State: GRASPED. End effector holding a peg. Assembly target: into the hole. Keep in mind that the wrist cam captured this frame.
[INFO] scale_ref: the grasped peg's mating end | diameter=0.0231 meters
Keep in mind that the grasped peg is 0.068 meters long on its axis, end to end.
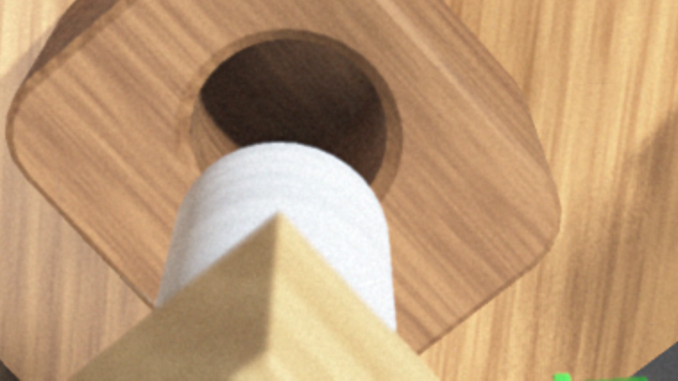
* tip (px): (280, 244)
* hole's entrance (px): (287, 138)
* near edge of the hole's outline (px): (295, 43)
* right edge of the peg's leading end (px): (387, 254)
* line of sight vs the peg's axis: 25 degrees
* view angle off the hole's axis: 21 degrees
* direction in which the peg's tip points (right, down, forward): [0.06, -0.21, 0.98]
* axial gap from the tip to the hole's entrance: 31.3 mm
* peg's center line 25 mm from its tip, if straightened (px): (271, 362)
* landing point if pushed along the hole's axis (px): (288, 138)
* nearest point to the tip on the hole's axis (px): (279, 244)
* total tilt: 0 degrees
